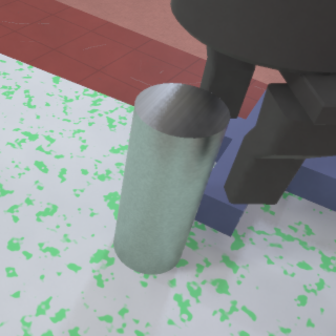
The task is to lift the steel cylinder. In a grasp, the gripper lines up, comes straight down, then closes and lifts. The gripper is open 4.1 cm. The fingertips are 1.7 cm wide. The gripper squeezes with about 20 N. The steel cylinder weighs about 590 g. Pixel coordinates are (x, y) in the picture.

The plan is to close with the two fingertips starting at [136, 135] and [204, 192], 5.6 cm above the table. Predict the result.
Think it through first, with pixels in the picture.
Way in: clear.
The fingers overlap it by 2.7 cm from their tips.
Width at the pads: 3.3 cm
Once gripped, the pads press on it head-on.
Weight: about 590 g
Center of mass: [161, 188], 0.0 cm horizontally from the middle of where it's gripped
The pads can hold that.
Answer: It's held firmly, and lifts cleanly.
